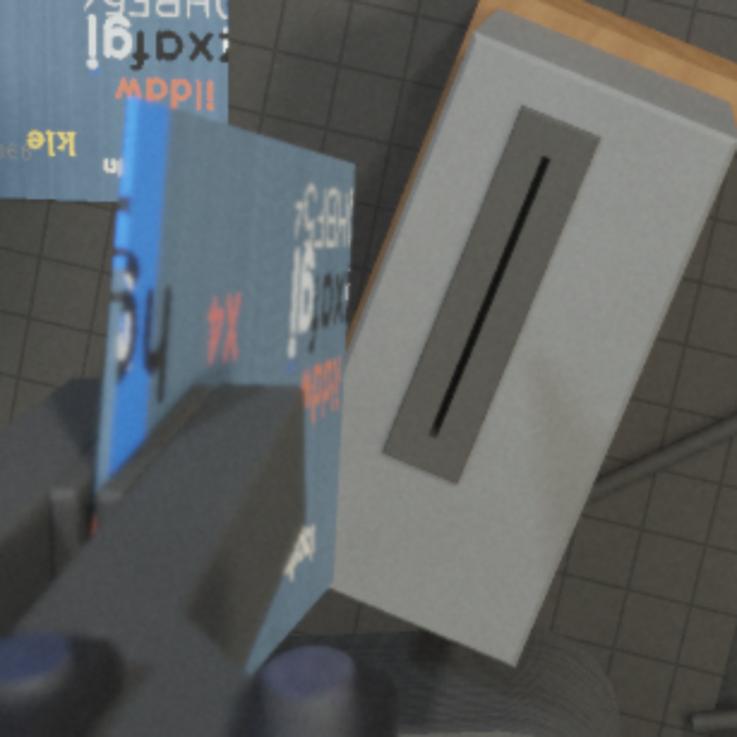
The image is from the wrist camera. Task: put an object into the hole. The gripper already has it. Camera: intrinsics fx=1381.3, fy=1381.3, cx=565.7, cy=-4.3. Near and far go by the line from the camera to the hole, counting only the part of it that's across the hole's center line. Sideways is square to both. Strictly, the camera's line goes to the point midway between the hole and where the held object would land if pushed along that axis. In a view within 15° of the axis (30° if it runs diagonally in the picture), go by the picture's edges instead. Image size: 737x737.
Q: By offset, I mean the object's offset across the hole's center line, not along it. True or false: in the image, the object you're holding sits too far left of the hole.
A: True
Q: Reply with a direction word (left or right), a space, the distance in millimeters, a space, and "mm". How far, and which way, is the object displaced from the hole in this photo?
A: left 15.2 mm
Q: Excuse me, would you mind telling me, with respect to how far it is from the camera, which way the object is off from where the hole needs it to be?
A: Too near the camera
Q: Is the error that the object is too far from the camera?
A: No
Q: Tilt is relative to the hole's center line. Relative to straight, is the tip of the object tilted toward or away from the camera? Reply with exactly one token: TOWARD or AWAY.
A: AWAY
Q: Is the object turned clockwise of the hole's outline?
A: No.
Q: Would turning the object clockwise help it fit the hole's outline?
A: Yes.
